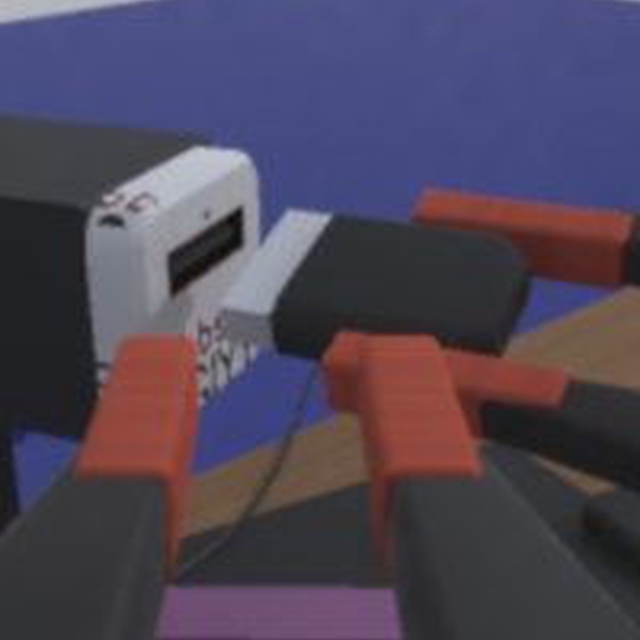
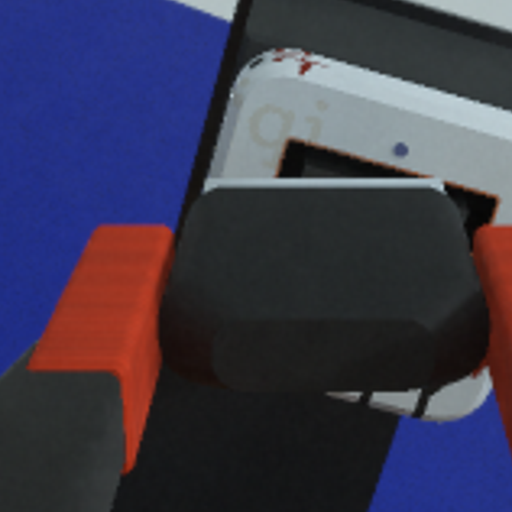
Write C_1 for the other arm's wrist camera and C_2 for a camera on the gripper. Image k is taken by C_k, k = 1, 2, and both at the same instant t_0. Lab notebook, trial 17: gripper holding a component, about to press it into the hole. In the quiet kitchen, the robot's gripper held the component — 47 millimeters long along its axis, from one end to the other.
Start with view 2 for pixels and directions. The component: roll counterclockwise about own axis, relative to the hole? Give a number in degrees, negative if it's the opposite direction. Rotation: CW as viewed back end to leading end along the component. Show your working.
Across its leading end, its midline runs from x=207, y=206 to x=440, y=206
Matched to the hole, that would run from x=210, y=174 to x=434, y=238
So it's rolled about 16° counterclockwise
Final answer: +16
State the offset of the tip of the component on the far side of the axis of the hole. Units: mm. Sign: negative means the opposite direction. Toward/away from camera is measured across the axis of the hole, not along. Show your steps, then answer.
View 2: leading end at x=323, y=206, hole at x=385, y=197
View 1: leading end at x=257, y=273, hole at x=207, y=249
Let g be the gap along the axis, d the offset away from view 2's camera, and s the offset to the right in view 2
s ≈ -8.3 mm
In view 2 it looks -0.2 mm out along the axis: 0.29 g + 0.96 d + 0.07 s = -0.2
In view 1 it looks 9.4 mm out along the axis: 0.89 g + 0.32 d + 0.32 s = 9.4
Solving: g = 15.0 mm, d = -4.1 mm
Final answer: -4.1
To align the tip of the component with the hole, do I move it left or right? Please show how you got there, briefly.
Leading end at x=323, y=206, hole at x=385, y=197
Gap along the axis ≈ 15.0 mm
Pushed straight in, it lands at x=322, y=175
Its miss has a component of 59.8 px left
Scale that way ≈ 7.18 px/mm
Offset = 59.8 / 7.18 = 8.3 mm
Final answer: right
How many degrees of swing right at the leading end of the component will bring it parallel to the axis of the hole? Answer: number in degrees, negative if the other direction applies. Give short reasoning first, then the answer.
Leading end at x=323, y=206
30 mm back along its center line: x=323, y=290
If it were straight, that would be at x=326, y=287
The difference has a component of 2.7 px left
At about 9.27 px/mm, that's 2.7 / 9.27 = 0.3 mm
Its back end leans asin(0.3 / 30) = 1° that way, so its leading end points right
Final answer: -1
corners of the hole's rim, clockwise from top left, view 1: x=167, y=254, x=242, y=205, x=244, y=246, x=169, y=298
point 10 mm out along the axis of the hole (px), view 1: x=255, y=256
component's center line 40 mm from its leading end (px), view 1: x=470, y=307
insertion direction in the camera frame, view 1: [-0.91, -0.16, 0.39]
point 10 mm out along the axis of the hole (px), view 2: x=389, y=218
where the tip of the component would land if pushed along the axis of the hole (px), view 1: x=184, y=262
